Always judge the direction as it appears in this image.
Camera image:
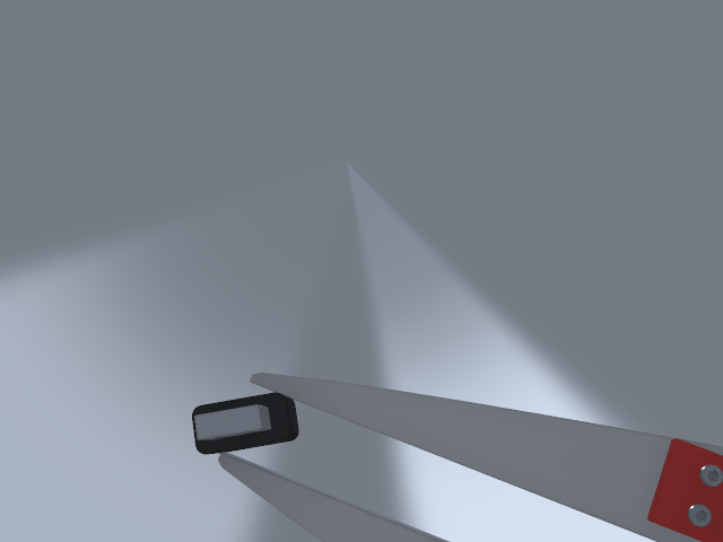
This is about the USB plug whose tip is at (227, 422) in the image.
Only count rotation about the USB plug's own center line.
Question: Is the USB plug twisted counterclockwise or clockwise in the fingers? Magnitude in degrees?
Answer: counterclockwise, 31 degrees

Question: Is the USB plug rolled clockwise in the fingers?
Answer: no
